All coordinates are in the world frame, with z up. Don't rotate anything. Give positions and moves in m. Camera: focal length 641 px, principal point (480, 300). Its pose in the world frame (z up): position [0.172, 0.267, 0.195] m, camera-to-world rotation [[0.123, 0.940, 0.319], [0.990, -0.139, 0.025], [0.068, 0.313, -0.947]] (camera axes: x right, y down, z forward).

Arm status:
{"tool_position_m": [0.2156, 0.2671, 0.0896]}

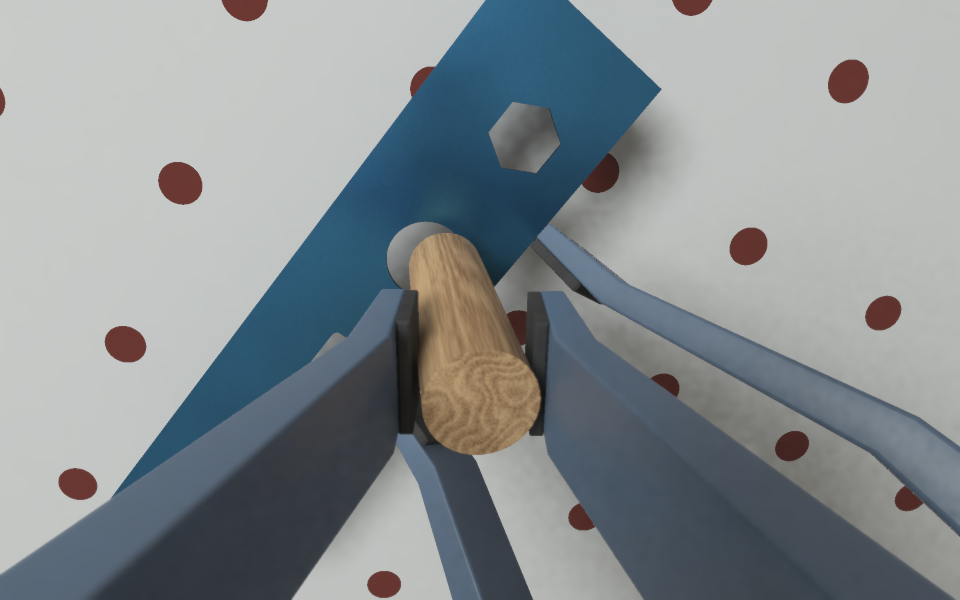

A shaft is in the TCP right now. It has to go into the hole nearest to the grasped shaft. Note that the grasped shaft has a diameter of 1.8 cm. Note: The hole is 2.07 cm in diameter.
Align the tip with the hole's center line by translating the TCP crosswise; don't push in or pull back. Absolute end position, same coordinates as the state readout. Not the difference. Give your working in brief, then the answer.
Now at [0.2156, 0.2671, 0.0896]
Move by [-0.0001, -0.0048, 0.0000]
x: 0.2156 - 0.0001 = 0.2155
y: 0.2671 - 0.0048 = 0.2623
z: 0.0896 + 0.0000 = 0.0896
So: [0.2155, 0.2623, 0.0896]

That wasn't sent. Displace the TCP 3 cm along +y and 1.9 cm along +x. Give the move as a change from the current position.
[0.0190, 0.0300, 0.0000]
